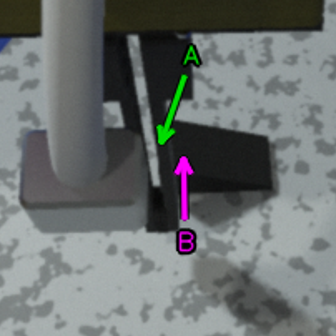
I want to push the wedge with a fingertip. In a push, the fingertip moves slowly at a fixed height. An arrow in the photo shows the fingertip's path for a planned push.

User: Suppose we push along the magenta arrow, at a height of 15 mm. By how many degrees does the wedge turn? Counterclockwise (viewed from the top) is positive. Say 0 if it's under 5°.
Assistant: -14
